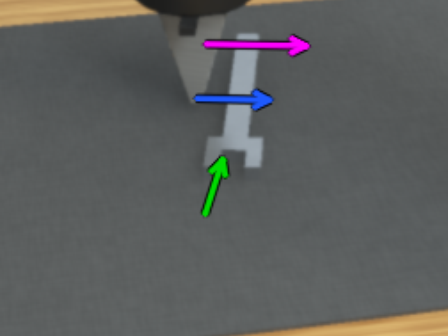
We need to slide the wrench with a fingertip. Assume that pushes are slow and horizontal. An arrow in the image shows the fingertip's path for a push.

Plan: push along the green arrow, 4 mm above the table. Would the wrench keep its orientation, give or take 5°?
Yes.

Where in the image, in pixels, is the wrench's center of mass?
(240, 106)

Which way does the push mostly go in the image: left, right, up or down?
up

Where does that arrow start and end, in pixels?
From (205, 213) to (222, 159)
